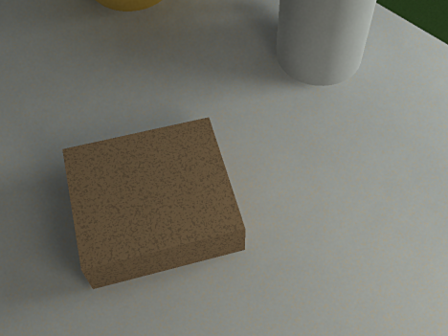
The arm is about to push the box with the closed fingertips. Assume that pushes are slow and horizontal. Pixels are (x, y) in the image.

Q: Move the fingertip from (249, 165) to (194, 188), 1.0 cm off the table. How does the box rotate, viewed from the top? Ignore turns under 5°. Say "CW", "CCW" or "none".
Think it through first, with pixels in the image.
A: In the image, it goes mostly left.
The center of mass is at (153, 199). Projected to the push's height, it's at (154, 204).
The push's line passes through the center of mass.
Pushing left, through the center of mass, slides it with almost no turn.
Answer: none
